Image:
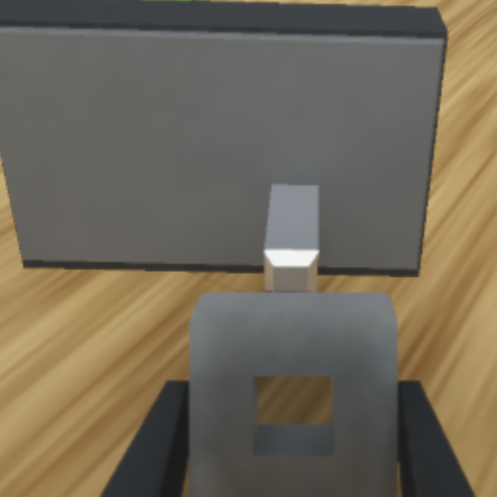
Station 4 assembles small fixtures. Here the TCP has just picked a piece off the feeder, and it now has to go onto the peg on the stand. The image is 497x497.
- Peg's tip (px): (290, 278)
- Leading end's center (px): (295, 387)
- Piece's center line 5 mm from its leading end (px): (294, 404)
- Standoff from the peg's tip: 27 mm
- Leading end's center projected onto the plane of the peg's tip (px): (299, 266)
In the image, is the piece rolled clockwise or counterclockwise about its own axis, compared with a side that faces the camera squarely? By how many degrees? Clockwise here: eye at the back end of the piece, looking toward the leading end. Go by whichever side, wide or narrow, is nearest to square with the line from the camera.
Counterclockwise, 3 deg
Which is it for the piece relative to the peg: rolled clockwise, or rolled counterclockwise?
Counterclockwise
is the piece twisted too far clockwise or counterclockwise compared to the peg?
counterclockwise
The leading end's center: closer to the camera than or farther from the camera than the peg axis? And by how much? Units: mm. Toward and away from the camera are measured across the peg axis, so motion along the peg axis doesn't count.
Closer, 3 mm
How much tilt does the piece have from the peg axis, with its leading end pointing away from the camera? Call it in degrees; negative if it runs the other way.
24
